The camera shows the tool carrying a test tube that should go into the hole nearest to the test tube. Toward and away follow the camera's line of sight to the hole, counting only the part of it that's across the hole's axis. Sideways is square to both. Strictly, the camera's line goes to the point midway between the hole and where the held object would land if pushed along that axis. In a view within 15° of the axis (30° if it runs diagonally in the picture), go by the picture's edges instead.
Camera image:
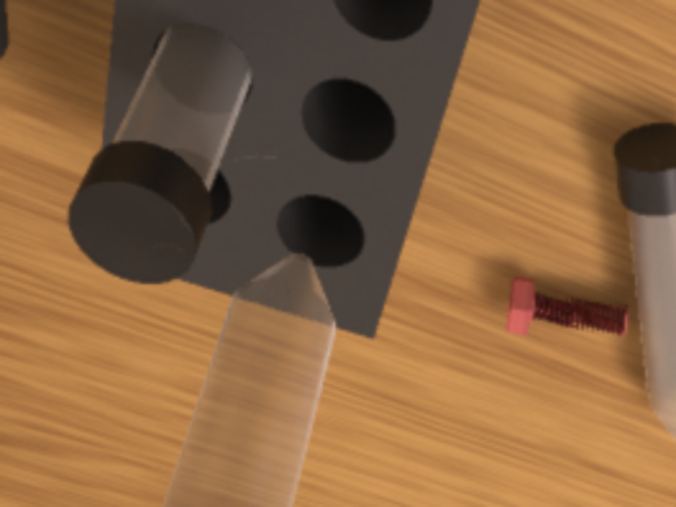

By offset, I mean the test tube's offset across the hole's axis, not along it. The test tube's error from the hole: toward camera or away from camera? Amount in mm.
Toward camera, 2.2 mm.
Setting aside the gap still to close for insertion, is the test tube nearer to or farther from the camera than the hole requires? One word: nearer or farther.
nearer
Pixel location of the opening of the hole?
[348, 121]
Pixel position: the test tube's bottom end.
[299, 263]
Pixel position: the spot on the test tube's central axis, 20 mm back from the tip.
[266, 377]
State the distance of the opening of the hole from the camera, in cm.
19.0 cm
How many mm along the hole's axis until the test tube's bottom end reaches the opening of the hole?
34.3 mm
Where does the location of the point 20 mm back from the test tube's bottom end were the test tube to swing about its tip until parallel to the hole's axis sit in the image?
[266, 378]
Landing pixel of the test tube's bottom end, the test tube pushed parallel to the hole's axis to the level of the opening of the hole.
[344, 105]
